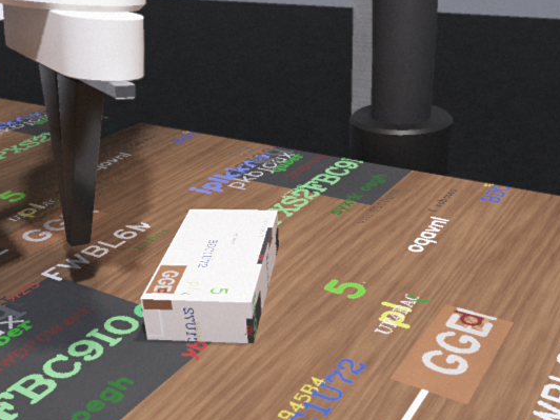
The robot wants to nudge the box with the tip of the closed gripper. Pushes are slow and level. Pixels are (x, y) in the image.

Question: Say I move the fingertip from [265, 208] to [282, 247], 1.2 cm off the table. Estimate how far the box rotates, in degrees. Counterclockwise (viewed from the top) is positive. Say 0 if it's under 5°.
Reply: -21
